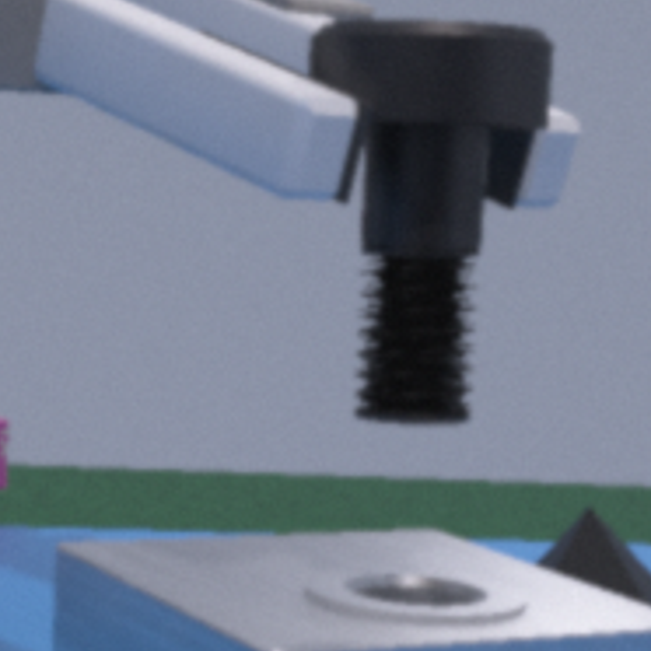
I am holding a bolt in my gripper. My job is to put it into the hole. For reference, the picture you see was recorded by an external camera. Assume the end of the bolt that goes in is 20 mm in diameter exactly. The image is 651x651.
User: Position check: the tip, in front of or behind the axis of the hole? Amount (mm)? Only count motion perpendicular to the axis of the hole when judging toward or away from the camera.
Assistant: Hard to tell from this view: probably between 5.0 mm in front and 7.0 mm behind. A closer look or another angle would help.

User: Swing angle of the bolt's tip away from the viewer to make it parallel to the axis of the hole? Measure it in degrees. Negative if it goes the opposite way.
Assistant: 1

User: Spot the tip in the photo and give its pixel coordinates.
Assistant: (411, 419)

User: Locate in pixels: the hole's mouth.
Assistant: (416, 590)

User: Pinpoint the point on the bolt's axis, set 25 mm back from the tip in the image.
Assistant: (419, 261)

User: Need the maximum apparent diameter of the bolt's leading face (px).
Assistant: 111

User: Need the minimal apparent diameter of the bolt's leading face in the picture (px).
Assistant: 12

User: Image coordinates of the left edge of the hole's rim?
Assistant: (352, 585)

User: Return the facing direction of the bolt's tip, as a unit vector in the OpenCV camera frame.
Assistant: [-0.03, 0.96, 0.28]

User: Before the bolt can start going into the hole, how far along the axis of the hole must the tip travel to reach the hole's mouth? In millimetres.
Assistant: 27.2 mm

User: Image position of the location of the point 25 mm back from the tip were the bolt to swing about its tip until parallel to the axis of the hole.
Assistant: (425, 261)

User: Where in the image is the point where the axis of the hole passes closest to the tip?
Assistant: (430, 424)

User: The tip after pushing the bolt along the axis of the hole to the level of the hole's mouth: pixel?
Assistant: (397, 583)
